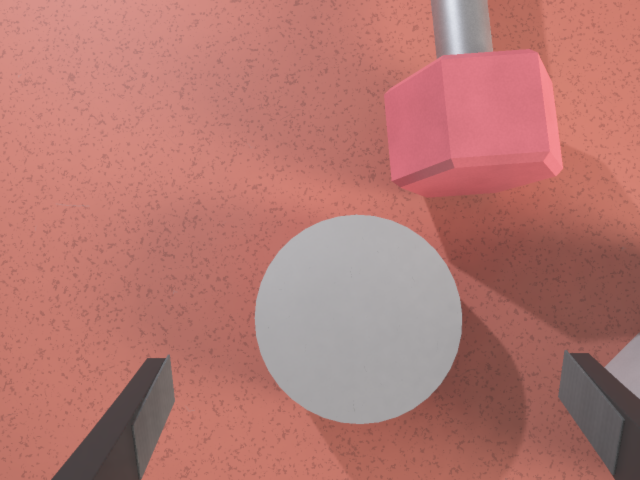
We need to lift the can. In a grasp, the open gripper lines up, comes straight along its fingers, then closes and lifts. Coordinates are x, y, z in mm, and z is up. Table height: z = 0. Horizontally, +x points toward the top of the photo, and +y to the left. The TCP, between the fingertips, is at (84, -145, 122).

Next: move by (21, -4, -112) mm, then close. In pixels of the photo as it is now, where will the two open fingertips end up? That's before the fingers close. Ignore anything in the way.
(248, 299) and (463, 296)

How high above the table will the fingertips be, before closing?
9 mm

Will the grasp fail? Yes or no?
No

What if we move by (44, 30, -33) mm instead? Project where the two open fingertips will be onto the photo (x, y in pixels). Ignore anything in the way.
(112, 226) and (416, 222)

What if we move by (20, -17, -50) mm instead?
(262, 301) and (546, 298)

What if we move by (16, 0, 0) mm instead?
(174, 313) and (557, 309)

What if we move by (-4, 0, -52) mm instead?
(212, 372) and (496, 368)

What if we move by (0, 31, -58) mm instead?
(131, 357) and (405, 354)

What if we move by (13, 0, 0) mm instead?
(174, 327) and (558, 323)

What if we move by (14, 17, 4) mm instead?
(102, 322) and (496, 318)
